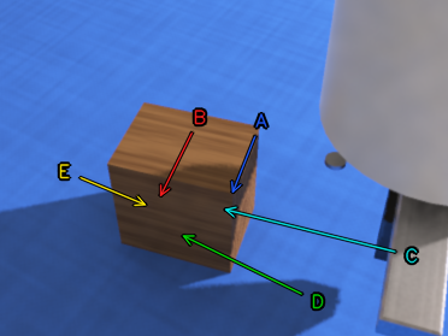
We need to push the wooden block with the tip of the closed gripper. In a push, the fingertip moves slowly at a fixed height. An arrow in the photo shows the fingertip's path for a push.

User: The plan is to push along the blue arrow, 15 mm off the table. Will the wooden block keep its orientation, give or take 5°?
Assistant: No
